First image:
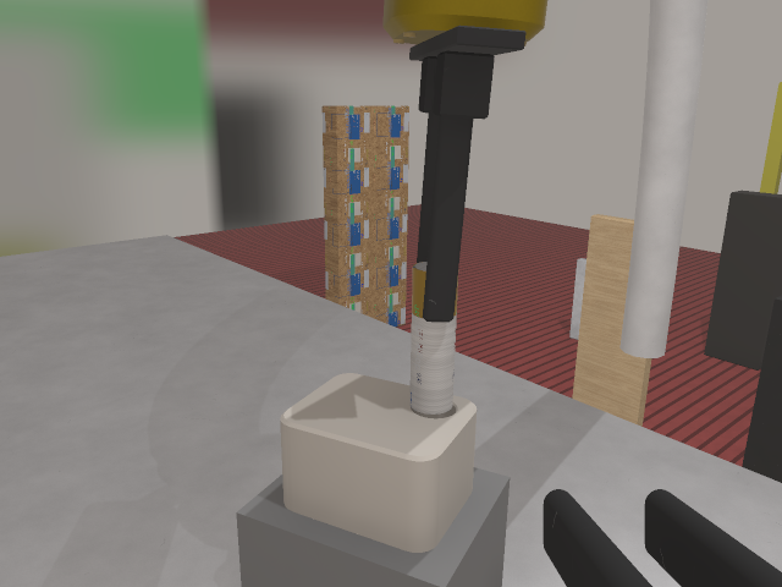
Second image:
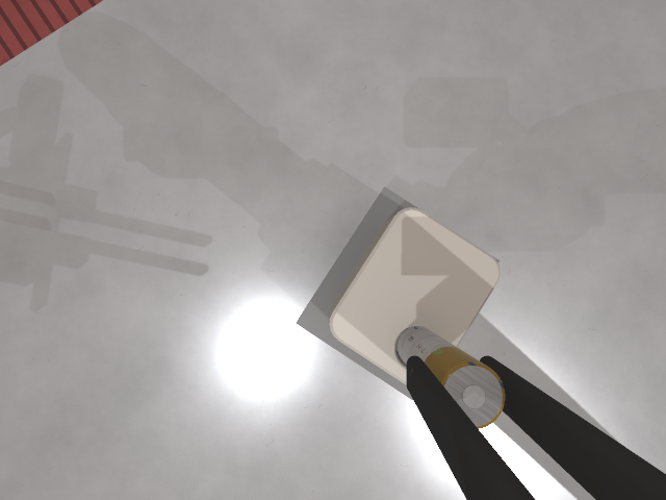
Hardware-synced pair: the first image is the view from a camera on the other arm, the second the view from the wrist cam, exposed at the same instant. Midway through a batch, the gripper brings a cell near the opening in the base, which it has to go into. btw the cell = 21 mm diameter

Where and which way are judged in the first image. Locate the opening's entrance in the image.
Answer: [433, 407]
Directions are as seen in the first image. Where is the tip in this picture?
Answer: [431, 404]
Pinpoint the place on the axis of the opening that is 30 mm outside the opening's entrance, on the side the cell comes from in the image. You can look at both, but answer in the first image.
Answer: [435, 350]
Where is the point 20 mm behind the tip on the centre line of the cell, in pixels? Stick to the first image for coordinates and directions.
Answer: [432, 367]
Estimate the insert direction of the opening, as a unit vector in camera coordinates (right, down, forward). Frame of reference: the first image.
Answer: [-0.01, 0.96, 0.29]
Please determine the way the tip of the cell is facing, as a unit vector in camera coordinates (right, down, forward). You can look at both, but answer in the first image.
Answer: [-0.01, 0.96, 0.30]
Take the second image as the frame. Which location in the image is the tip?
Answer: [417, 346]
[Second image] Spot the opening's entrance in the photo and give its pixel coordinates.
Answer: [416, 348]
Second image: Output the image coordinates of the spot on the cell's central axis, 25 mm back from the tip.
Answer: [431, 359]
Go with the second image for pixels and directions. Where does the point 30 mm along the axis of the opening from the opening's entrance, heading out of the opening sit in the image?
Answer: [433, 364]
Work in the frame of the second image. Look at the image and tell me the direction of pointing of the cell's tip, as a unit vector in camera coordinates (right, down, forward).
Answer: [-0.01, 0.05, 1.00]
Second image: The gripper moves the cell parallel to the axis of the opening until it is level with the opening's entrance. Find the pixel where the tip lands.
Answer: [417, 345]
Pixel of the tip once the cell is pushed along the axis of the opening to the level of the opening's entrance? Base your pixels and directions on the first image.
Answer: [431, 407]
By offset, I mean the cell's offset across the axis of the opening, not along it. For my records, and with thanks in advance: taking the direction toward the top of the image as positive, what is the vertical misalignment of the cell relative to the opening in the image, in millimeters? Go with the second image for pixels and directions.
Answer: +1.4 mm
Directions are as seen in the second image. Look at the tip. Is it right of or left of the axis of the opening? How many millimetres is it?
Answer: 0.4 mm right
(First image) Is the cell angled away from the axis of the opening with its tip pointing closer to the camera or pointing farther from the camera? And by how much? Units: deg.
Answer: 0°
